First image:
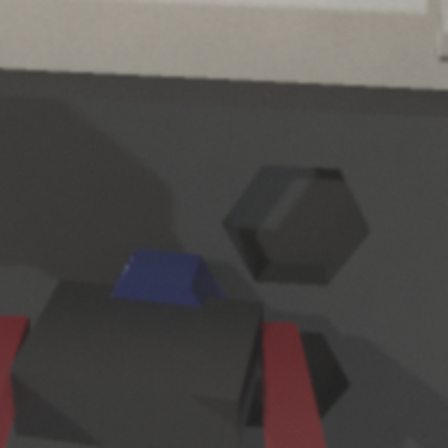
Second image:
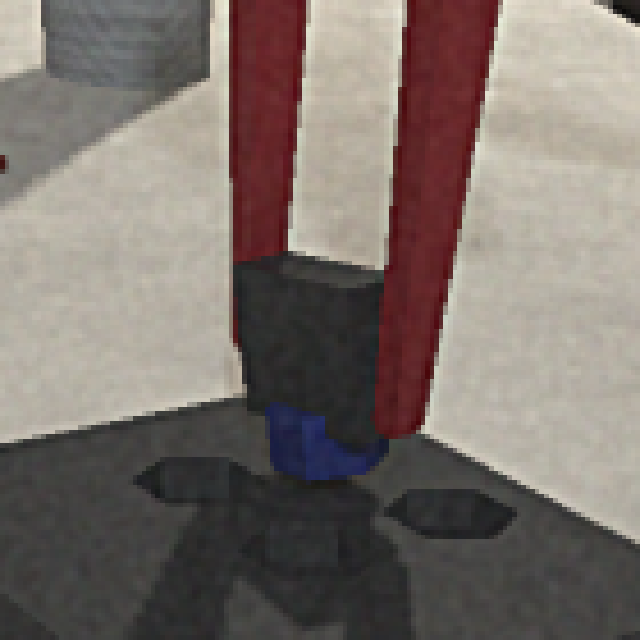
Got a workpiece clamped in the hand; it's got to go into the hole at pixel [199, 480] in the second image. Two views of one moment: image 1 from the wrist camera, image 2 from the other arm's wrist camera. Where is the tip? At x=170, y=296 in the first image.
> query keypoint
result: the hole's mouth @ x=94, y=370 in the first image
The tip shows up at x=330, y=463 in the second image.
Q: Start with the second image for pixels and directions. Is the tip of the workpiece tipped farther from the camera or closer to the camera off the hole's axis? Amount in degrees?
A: Closer, 4 degrees
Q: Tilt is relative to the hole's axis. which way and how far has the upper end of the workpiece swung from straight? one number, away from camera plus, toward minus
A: +4°
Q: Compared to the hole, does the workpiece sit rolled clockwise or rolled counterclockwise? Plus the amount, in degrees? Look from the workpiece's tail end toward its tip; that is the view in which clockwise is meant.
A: Counterclockwise, 1 degree
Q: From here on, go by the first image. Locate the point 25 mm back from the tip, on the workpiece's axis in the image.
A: x=130, y=397
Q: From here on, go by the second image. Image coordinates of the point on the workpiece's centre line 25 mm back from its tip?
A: x=317, y=300
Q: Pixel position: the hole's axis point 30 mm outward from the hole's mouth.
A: x=198, y=289
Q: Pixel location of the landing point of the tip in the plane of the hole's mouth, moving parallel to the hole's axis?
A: x=329, y=486
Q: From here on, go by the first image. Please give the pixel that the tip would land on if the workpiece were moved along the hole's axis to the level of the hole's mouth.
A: x=172, y=283
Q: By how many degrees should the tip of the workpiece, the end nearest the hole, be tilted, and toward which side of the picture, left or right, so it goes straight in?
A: 7° to the left
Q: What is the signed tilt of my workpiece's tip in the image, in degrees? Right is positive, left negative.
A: 7°
